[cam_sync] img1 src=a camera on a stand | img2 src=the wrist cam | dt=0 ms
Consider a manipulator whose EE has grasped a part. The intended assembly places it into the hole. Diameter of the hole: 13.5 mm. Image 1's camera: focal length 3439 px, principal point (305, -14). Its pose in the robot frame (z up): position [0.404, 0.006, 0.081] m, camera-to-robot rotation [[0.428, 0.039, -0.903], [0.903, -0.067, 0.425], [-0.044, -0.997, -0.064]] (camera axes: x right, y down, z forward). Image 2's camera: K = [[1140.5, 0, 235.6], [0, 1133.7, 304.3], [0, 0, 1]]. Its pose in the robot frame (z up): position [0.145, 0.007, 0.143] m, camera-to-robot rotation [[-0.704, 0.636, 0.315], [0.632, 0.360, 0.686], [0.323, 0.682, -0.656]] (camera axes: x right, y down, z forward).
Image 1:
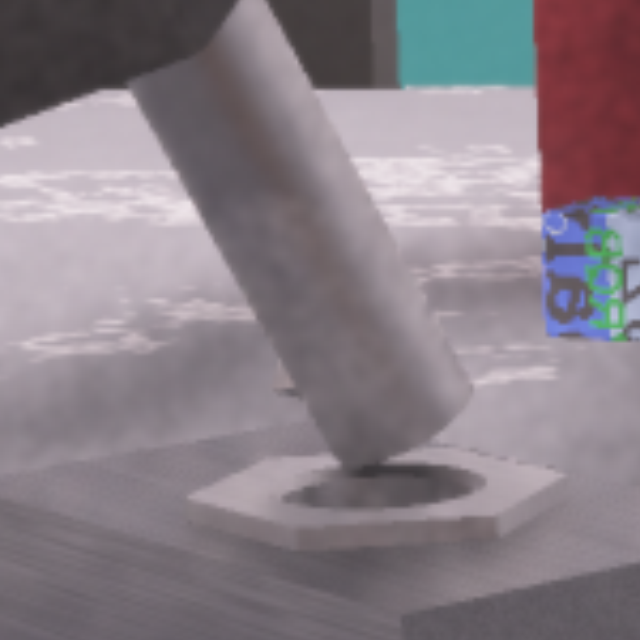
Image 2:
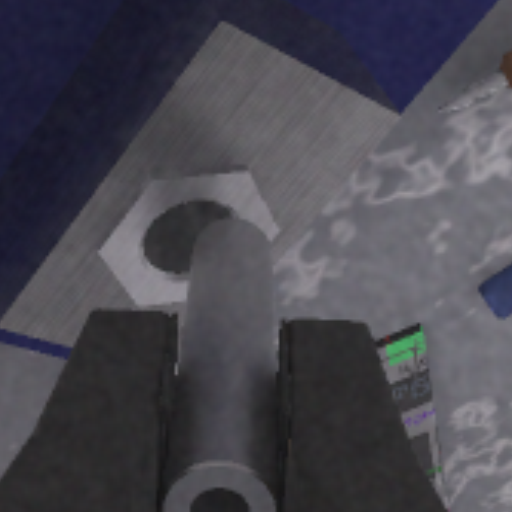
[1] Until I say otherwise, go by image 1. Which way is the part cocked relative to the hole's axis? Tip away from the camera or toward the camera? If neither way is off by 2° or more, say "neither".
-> Away
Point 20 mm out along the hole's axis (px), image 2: (238, 342)
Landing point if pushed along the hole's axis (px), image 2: (224, 237)
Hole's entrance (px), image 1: (377, 485)
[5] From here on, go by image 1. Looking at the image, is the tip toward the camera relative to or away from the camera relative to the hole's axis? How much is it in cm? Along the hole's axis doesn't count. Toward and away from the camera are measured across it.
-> 0.4 cm away
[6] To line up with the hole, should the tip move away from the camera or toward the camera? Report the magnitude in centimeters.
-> 0.4 cm toward
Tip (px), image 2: (232, 254)
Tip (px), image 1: (402, 419)
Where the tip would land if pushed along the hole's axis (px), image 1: (405, 471)
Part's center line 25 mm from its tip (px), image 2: (228, 338)
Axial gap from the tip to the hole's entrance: 0.4 cm
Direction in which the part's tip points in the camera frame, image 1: [0.46, 0.85, 0.26]
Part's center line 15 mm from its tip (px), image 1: (305, 242)
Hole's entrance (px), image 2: (191, 241)
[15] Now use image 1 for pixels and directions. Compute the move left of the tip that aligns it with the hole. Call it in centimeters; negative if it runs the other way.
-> 0.2
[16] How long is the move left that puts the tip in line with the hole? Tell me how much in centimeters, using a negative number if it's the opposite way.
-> 0.2
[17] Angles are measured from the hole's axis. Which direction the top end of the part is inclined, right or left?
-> It is inclined to the left.
